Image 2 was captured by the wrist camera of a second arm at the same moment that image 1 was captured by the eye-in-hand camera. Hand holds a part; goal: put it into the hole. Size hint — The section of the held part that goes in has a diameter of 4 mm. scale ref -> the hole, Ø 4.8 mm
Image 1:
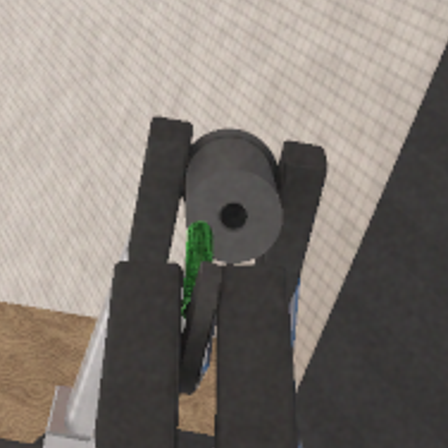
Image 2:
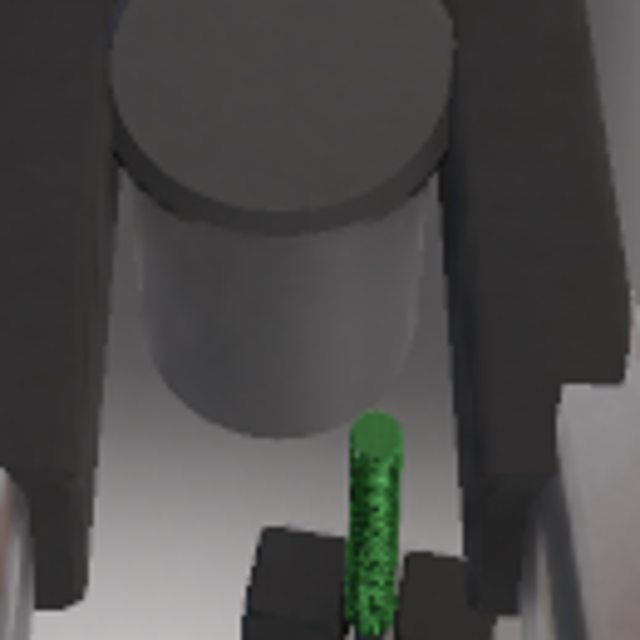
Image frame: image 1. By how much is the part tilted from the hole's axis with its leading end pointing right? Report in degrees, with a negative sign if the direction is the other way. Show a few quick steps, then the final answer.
Leading end at (199,232)
30 mm back along its center line: (198,301)
If it were straight, that would be at (202,304)
The difference has a component of 3.7 px left
At about 7.85 px/mm, that's 3.7 / 7.85 = 0.5 mm
Its back end leans asin(0.5 / 30) = 1° that way, so its leading end points right
Answer: 1
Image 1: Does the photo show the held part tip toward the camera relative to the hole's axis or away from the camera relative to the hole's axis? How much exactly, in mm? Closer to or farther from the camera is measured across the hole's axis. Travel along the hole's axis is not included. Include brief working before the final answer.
Leading end at (199,232), hole at (233,217)
Gap along the axis ≈ 26.4 mm
Pushed straight in, it lands at (198,186)
Its miss has a component of 33.1 px toward the camera
Scale that way ≈ 5.49 px/mm
Offset = 33.1 / 5.49 = 6.0 mm
Answer: 6.0 mm toward
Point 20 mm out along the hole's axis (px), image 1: (238,253)
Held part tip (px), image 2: (376,434)
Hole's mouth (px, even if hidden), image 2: (278,308)
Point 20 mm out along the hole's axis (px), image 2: (277,450)
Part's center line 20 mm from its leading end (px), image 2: (373,546)
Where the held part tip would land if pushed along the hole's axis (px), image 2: (390,249)
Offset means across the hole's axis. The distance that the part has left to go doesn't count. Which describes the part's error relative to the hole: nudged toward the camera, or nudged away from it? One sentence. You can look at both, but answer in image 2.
It's nudged away from the camera.
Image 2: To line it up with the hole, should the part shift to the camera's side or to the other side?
the camera's side
